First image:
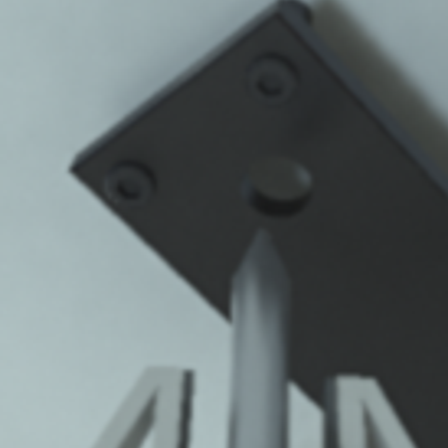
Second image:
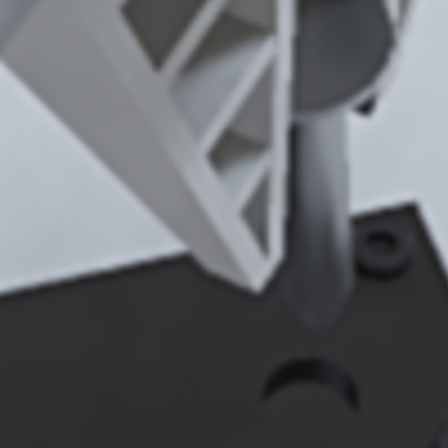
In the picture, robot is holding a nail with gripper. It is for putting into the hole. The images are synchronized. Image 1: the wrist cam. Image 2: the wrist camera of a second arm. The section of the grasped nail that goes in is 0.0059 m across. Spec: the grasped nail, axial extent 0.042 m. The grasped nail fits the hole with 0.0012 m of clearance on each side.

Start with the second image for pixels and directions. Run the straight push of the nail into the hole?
No. Swing the nail's back end 5° to the right and 7° further from the camera, pivoting on its tip. Then guide it straight in.
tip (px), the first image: [262, 232]
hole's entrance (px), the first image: [276, 187]
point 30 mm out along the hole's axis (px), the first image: [229, 352]
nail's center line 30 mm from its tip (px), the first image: [258, 426]
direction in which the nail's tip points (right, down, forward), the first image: [0.00, -0.64, 0.77]
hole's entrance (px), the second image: [311, 396]
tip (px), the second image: [319, 333]
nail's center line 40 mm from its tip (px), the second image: [302, 51]
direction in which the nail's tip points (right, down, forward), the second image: [0.10, 0.49, 0.87]
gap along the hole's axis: 0.91 cm
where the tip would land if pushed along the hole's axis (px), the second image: [311, 395]
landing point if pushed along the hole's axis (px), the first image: [275, 187]
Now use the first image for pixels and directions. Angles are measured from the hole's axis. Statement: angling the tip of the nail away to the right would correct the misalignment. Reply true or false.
true
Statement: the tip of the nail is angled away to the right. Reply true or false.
false
